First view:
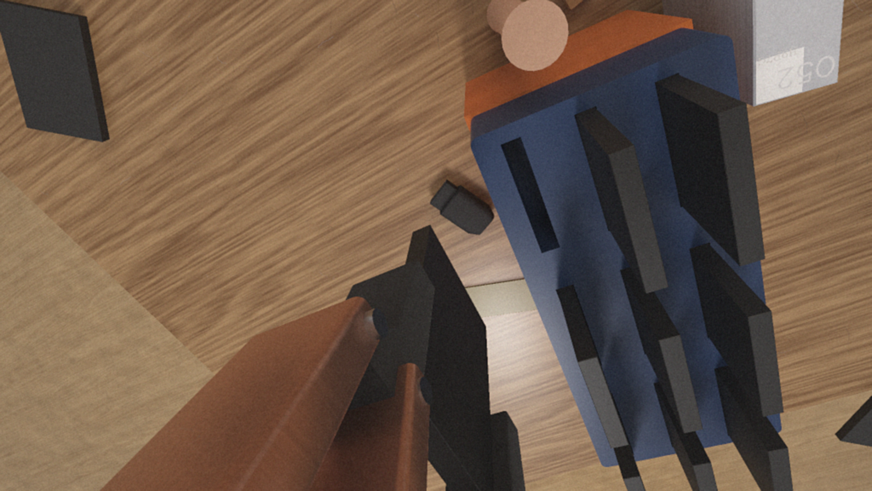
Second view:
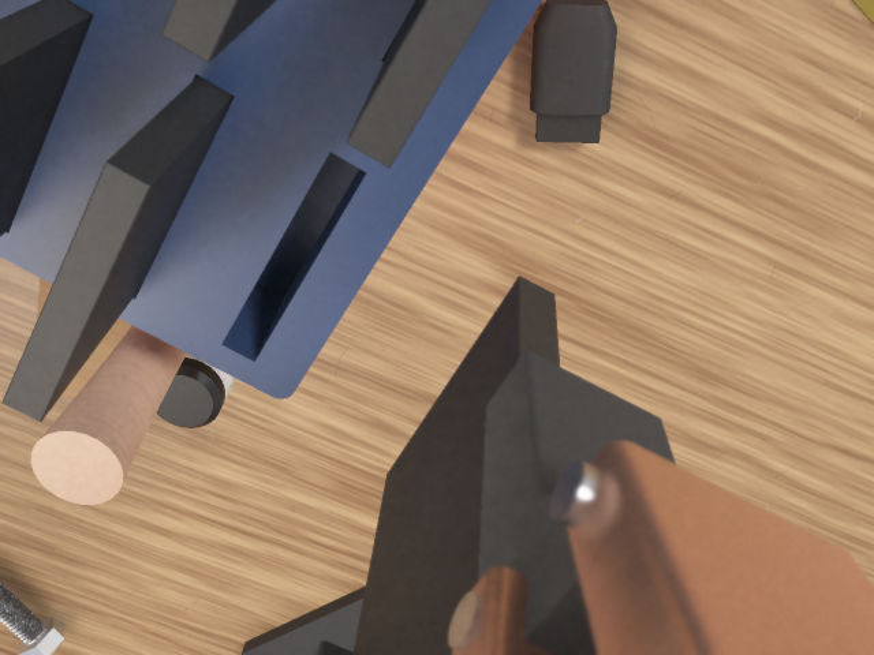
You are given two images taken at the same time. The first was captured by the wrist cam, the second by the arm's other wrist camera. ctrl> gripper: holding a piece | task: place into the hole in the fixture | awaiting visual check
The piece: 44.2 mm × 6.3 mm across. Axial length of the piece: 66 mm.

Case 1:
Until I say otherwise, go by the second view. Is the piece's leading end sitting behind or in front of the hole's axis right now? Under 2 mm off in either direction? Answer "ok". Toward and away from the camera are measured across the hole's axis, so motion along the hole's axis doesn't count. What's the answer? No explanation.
ok

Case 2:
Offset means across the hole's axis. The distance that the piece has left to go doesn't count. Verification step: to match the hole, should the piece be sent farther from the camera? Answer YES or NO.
NO

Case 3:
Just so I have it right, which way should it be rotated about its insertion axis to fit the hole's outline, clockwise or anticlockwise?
Clockwise

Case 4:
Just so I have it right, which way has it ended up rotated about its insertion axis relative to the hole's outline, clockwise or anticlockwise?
Anticlockwise

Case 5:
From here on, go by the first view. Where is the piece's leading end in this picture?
(451, 281)

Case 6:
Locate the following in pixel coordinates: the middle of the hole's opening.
(531, 198)

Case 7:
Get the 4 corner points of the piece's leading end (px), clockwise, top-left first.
(412, 231), (430, 224), (486, 326), (470, 331)

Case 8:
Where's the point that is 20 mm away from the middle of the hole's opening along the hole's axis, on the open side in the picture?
(539, 224)

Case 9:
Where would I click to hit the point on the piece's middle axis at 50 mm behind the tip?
(444, 396)

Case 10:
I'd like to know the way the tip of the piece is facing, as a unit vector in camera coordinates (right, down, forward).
[0.07, -0.50, 0.86]

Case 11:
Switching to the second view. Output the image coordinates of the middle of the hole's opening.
(290, 263)

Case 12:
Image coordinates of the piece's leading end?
(465, 389)

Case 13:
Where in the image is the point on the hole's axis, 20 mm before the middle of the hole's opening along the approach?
(264, 318)

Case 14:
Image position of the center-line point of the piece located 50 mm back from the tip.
(445, 627)

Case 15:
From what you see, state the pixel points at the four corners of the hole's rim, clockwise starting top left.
(330, 151), (366, 173), (254, 362), (221, 344)

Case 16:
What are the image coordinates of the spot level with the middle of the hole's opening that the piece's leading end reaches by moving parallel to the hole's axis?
(471, 319)

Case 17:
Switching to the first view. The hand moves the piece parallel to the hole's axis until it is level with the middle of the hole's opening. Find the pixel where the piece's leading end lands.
(453, 247)
